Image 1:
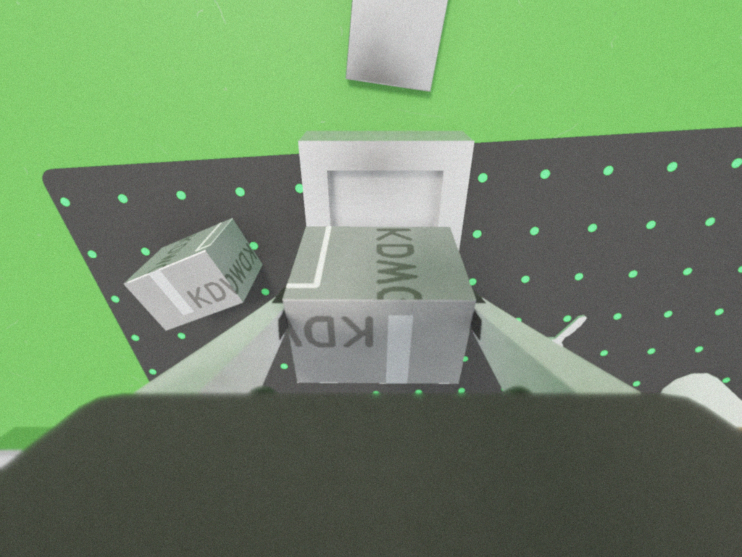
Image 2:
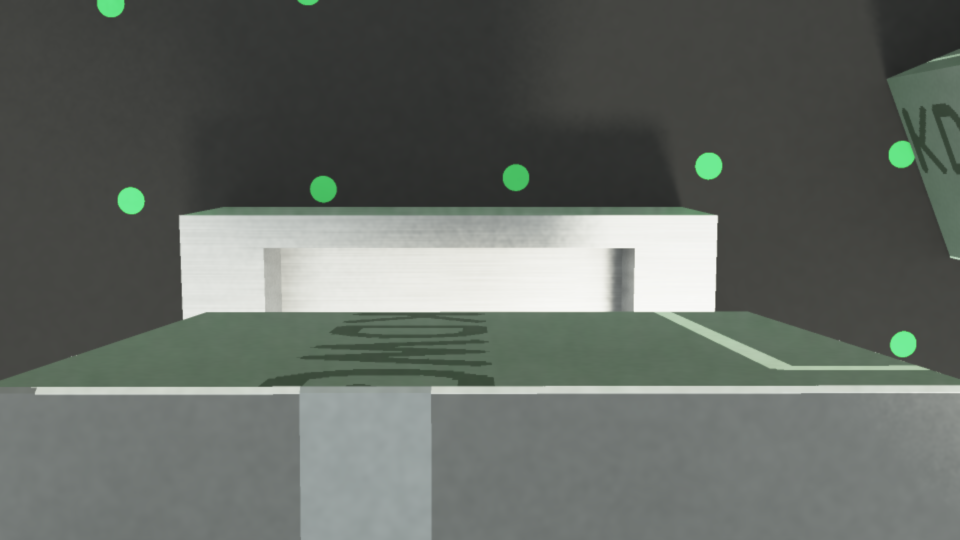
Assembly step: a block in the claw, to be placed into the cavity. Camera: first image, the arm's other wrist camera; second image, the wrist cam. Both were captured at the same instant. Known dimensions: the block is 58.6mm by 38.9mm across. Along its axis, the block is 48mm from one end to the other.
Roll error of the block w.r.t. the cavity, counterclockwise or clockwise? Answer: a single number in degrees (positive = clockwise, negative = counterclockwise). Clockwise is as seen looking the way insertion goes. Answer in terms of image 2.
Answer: 0
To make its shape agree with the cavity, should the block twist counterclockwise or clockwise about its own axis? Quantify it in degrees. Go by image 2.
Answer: 0°
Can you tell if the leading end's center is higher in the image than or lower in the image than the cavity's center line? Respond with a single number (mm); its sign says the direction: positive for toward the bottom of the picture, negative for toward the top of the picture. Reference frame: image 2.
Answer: -1.9
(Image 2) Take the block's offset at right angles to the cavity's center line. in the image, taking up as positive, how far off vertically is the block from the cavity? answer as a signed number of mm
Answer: +1.9 mm
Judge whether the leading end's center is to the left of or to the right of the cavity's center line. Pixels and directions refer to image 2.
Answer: right
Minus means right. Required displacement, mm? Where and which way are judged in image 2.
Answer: 4.8 mm
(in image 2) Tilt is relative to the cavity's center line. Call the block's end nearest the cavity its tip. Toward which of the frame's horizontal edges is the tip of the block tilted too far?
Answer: Toward the bottom edge
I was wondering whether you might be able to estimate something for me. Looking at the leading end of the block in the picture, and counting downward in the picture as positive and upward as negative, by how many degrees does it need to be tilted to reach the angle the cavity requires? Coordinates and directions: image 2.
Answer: -4°
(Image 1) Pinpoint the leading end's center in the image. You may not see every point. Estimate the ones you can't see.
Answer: [377, 265]
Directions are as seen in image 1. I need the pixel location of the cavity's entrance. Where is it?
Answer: [384, 209]
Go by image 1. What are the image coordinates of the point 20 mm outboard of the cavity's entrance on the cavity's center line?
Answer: [385, 222]
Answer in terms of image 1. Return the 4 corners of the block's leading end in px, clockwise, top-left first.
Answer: [306, 225], [450, 226], [439, 300], [314, 300]
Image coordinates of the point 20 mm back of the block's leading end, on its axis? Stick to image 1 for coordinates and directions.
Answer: [377, 294]
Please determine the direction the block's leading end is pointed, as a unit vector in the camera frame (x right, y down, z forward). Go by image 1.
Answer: [0.01, -0.58, 0.81]
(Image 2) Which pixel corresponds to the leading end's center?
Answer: [477, 488]
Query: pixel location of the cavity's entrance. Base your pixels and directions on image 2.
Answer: [449, 374]
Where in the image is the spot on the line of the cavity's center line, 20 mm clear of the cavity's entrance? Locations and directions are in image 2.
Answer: [446, 403]
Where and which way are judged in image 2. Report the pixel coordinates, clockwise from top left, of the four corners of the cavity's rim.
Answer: [263, 247], [635, 247], [630, 496], [270, 496]
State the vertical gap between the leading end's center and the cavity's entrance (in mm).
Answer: 63.4
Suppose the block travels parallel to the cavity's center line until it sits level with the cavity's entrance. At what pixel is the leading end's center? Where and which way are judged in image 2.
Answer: [477, 363]
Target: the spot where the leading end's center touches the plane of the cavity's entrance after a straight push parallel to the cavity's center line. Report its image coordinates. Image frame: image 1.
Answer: [376, 212]
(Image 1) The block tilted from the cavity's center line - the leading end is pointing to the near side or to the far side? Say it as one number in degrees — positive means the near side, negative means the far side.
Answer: +4
